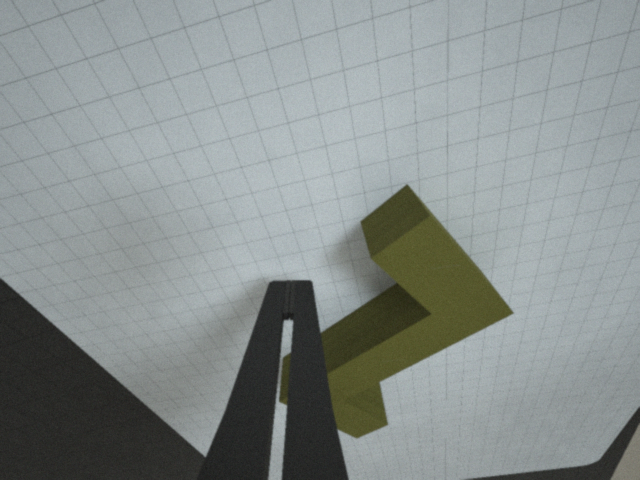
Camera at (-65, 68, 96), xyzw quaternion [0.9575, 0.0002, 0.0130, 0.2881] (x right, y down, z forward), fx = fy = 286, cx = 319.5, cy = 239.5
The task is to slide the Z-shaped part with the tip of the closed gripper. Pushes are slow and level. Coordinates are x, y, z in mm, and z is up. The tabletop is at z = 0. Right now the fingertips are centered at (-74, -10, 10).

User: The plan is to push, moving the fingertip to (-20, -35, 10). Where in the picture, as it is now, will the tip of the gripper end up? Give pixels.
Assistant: (413, 324)

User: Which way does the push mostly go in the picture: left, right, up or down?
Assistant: right

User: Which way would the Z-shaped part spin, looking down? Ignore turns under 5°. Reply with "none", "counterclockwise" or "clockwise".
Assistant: clockwise

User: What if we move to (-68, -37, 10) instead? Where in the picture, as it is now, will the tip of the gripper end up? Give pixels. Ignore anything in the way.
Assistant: (306, 328)

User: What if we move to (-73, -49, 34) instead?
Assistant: (293, 397)
